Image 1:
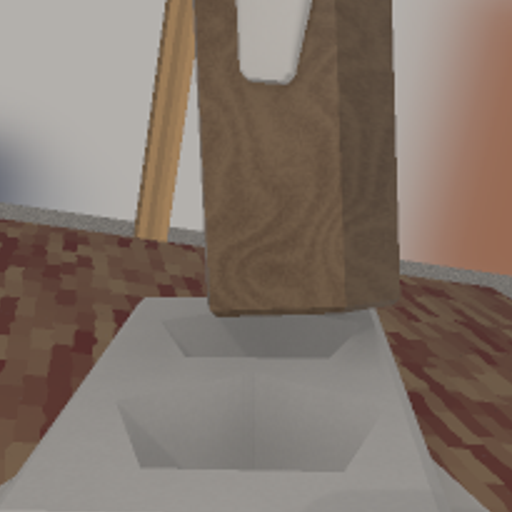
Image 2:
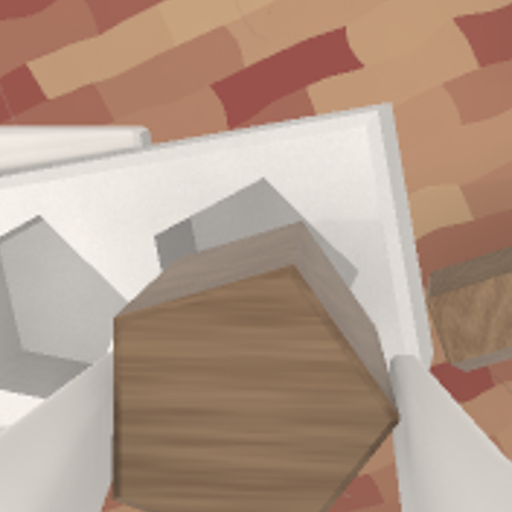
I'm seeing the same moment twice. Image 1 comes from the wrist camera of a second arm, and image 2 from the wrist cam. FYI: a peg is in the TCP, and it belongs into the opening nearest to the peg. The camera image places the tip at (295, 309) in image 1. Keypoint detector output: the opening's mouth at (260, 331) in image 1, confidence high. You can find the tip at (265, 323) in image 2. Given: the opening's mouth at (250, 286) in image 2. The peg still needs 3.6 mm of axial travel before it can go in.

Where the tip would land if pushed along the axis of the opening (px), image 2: (270, 317)
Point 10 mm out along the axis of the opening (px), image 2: (236, 299)
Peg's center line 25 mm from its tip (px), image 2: (257, 353)
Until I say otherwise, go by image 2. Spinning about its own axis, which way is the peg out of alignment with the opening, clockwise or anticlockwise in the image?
It's out clockwise.
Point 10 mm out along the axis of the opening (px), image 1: (260, 278)
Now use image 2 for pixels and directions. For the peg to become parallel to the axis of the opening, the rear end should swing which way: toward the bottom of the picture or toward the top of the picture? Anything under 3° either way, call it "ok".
Down
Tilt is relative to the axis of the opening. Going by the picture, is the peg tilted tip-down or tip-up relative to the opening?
tip-down
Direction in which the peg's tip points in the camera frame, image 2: [0.04, -0.10, 0.99]
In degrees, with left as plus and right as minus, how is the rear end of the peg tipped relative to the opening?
-10°
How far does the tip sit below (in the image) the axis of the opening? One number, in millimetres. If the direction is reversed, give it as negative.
5.9
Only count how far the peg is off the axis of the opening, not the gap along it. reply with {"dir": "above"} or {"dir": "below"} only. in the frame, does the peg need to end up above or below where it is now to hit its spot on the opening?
{"dir": "above"}
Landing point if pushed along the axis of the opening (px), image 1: (295, 328)
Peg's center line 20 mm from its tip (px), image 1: (291, 202)
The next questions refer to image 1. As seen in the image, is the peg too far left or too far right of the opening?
Too far right
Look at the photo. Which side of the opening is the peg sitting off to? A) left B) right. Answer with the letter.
B
